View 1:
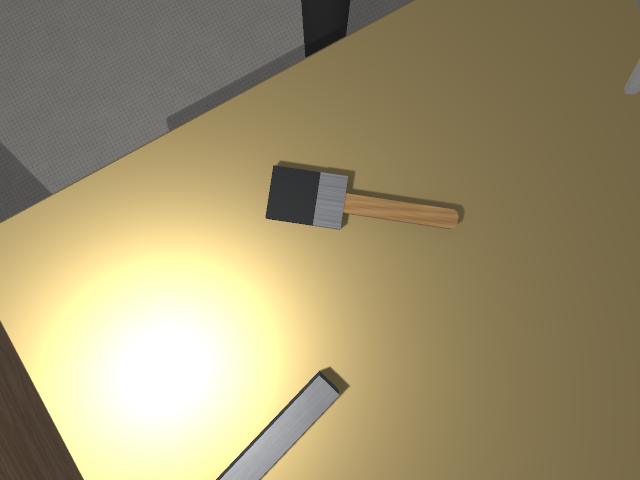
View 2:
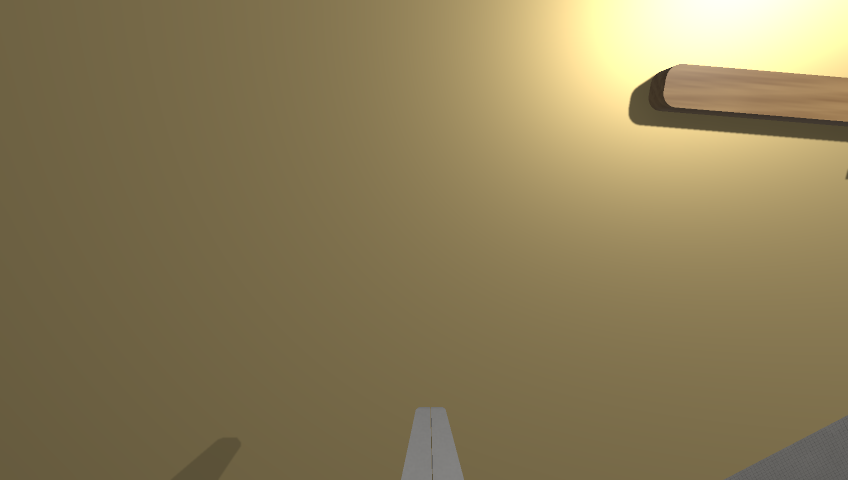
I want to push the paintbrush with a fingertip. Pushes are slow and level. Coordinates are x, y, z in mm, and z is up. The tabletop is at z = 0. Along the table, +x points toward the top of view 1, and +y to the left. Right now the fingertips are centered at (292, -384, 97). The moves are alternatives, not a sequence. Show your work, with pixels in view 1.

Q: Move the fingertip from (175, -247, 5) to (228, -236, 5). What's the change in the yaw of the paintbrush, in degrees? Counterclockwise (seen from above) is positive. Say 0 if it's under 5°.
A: Center of mass: (342, 203)
Path: (426, 245) to (415, 189)
Looking along the push, its line passes 70 mm right of the center of mass.
Pushing on the right turns it counterclockwise.
Answer: 21

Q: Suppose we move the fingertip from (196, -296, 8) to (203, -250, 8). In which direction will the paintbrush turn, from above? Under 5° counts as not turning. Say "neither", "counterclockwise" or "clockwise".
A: Center of mass: (342, 203)
Path: (479, 222) to (430, 215)
Looking along the push, its line passes 1 mm right of the center of mass.
That leaves almost no lever to turn it.
Answer: neither

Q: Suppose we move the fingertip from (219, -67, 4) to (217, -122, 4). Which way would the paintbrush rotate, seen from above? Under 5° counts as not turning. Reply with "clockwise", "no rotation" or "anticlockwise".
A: Center of mass: (342, 203)
Path: (236, 199) to (294, 201)
The line of the push goes through the center of mass.
That leaves almost no lever to turn it.
Answer: no rotation
